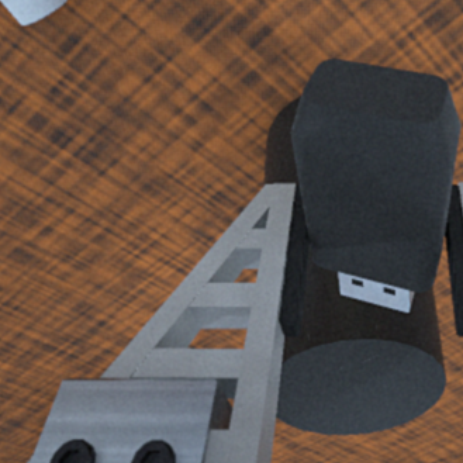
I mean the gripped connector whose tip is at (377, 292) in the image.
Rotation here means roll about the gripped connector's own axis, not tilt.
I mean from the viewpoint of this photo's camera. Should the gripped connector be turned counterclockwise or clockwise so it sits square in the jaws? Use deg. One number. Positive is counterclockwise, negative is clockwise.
16
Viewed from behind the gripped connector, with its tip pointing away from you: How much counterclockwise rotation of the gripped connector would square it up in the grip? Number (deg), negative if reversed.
16
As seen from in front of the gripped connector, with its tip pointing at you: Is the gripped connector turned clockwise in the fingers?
no
